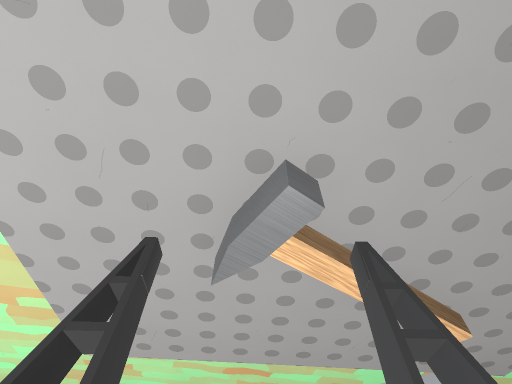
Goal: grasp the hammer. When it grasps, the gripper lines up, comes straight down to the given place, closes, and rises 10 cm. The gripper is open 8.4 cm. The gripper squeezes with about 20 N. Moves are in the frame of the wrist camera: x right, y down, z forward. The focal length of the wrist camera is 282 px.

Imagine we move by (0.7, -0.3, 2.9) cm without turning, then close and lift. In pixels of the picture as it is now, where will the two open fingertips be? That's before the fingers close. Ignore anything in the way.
(190, 230) and (346, 233)

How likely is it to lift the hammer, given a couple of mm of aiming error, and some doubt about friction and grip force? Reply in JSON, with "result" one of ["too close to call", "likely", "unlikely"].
{"result": "likely"}

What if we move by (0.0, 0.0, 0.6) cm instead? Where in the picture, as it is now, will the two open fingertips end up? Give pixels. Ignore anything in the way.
(164, 243) and (347, 247)
